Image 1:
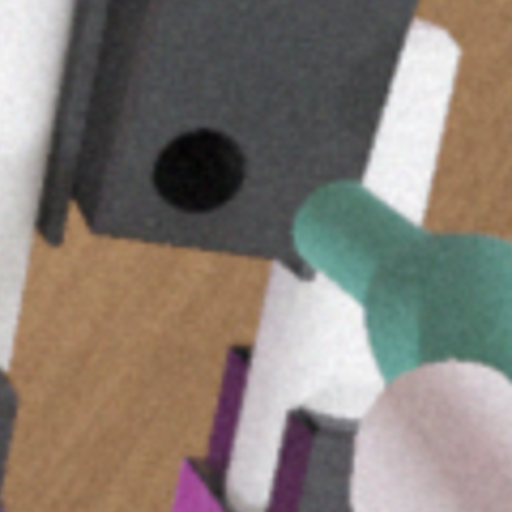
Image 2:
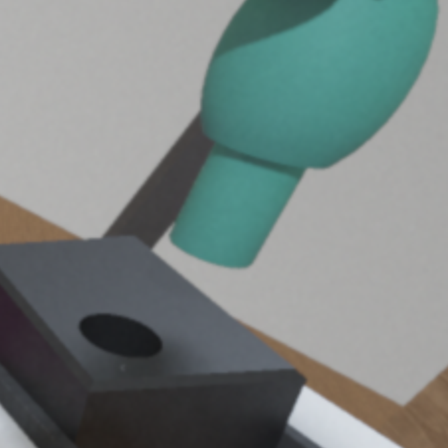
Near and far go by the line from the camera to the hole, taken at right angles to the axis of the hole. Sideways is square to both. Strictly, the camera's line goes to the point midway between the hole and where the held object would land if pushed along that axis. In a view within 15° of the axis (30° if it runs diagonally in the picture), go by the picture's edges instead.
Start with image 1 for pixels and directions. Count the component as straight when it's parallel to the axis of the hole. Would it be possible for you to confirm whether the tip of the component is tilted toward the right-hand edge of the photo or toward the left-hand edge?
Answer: It is tilted toward the left-hand edge.
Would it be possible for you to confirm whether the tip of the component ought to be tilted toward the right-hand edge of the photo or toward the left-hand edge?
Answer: It ought to be tilted toward the right-hand edge.
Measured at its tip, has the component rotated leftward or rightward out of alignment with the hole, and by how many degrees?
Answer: Leftward, 8.4°
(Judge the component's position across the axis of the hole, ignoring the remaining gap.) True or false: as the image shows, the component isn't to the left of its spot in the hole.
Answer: True
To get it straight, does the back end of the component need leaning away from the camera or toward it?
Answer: Toward the camera
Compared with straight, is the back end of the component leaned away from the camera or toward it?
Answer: Away from the camera
